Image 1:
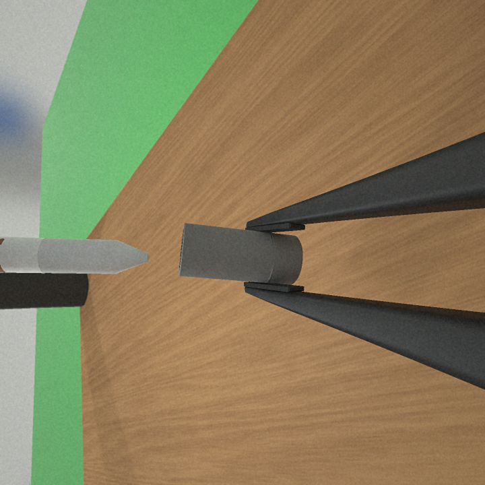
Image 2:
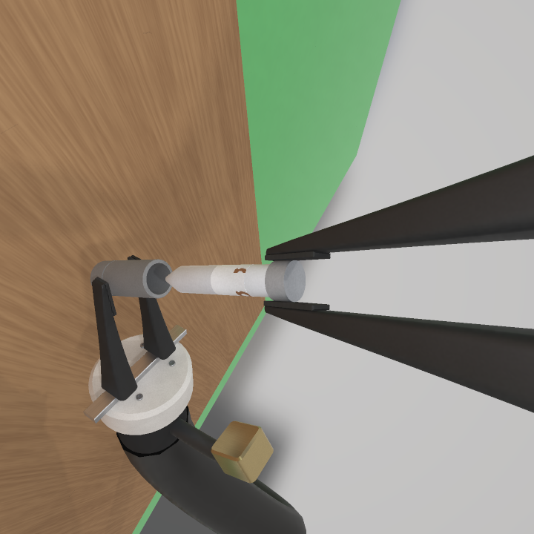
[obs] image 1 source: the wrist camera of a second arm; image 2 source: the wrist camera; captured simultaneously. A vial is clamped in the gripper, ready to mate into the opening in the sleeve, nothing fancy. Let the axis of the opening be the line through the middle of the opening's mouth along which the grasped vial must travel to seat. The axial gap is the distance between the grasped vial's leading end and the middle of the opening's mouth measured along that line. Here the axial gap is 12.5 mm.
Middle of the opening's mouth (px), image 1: [181, 249]
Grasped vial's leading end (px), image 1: [147, 257]
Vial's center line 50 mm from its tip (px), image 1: [7, 254]
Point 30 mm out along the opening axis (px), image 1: [100, 241]
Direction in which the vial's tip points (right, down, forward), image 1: [0.99, 0.03, 0.16]
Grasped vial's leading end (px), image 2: [168, 279]
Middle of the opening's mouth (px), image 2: [159, 278]
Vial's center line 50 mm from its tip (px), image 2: [243, 280]
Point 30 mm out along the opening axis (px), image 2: [201, 279]
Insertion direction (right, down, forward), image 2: [-0.85, 0.00, 0.52]
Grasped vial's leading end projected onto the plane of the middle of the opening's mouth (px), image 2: [151, 278]
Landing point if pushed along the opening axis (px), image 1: [180, 260]

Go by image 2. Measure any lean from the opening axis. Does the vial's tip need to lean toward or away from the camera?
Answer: It needs to lean toward the camera.

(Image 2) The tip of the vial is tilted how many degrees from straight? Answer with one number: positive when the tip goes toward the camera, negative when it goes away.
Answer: -5°

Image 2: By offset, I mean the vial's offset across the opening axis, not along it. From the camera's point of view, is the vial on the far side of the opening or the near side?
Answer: The near side

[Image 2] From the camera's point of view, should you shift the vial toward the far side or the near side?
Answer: The far side

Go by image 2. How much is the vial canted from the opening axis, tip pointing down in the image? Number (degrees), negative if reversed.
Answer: 0

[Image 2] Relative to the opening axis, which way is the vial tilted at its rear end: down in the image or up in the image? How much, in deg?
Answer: 0 deg

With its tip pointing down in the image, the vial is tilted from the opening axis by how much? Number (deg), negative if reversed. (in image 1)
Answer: -4

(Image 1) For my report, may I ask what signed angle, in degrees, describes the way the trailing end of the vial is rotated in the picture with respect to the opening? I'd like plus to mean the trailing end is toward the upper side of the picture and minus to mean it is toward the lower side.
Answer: -4°

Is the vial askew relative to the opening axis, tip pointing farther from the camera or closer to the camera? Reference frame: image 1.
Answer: Closer

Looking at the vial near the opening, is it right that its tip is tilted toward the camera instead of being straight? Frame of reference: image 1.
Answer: Yes
